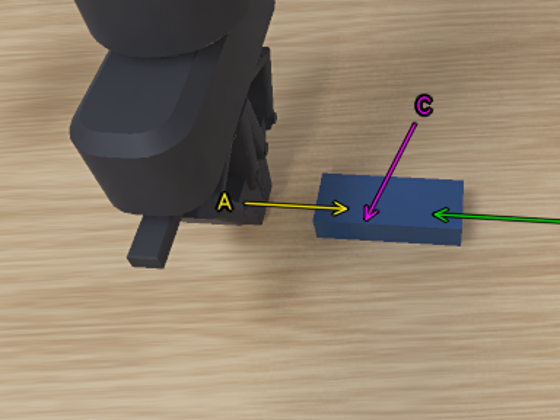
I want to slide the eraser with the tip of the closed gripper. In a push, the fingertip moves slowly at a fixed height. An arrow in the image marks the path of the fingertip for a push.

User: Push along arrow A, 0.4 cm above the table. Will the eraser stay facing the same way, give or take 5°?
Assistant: Yes.

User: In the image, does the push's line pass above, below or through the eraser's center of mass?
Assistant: Through it

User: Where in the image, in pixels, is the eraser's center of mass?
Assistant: [390, 208]

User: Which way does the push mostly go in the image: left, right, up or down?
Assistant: right

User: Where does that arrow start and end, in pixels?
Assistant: From [245, 203] to [346, 208]
